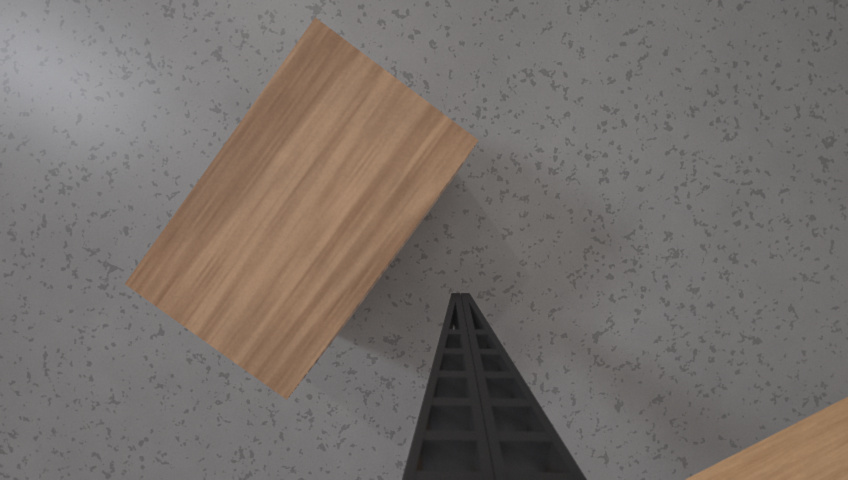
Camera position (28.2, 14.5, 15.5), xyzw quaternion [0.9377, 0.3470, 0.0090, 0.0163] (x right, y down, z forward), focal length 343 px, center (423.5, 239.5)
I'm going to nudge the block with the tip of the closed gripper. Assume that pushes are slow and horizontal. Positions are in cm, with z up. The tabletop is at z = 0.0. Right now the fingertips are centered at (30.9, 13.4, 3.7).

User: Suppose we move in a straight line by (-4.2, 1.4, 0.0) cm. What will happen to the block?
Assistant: It slides, and turns counterclockwise by about 15° (seen from above).
